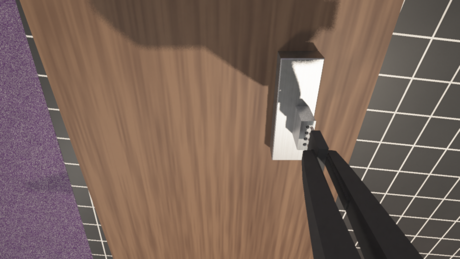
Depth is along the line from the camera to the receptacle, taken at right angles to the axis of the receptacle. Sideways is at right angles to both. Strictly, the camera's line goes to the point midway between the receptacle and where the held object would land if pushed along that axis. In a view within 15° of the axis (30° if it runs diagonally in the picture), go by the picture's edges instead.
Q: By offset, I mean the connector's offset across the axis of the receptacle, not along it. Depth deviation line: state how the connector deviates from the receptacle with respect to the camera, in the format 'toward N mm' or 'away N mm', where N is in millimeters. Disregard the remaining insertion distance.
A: toward 3.4 mm

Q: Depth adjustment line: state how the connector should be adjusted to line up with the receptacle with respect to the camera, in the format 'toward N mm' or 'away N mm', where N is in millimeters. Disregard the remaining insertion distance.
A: away 3.4 mm

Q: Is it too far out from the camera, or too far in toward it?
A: Too far in toward the camera, 3.4 mm.

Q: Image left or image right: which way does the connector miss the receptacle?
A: Image right
